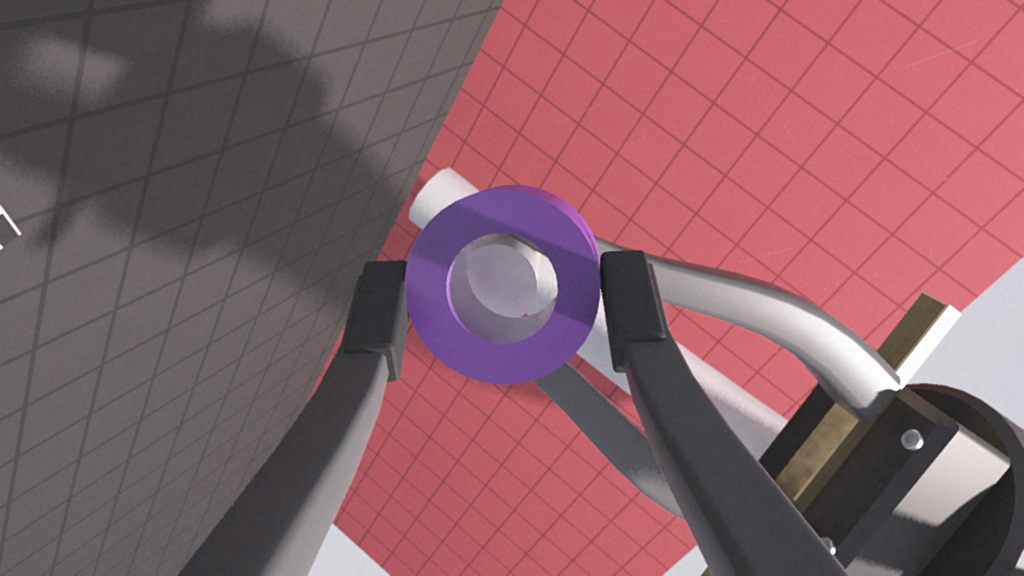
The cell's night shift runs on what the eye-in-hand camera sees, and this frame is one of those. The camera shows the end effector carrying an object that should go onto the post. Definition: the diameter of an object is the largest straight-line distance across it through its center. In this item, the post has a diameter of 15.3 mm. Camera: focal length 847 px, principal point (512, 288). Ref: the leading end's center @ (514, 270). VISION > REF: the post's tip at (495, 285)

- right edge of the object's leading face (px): (600, 271)
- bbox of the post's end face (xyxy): [455, 244, 536, 325]
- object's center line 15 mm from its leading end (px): (505, 283)
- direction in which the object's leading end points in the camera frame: [0.10, -0.16, 0.98]
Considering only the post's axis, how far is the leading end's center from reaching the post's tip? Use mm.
Unclear when looking along the axis: roughly 0 to 16 mm. A look from the side would help.
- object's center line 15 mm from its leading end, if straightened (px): (511, 285)
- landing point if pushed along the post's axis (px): (517, 260)
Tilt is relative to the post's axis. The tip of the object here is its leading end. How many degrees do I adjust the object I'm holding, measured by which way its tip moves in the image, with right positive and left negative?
-3.4°
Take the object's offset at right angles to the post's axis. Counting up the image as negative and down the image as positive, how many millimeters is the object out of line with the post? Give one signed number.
-4.6 mm
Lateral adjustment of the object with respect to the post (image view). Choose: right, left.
Left
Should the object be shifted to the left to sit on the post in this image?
Yes
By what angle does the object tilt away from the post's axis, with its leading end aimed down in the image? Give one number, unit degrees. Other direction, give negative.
1.2
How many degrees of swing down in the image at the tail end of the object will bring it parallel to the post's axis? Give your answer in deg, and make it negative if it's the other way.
1.2
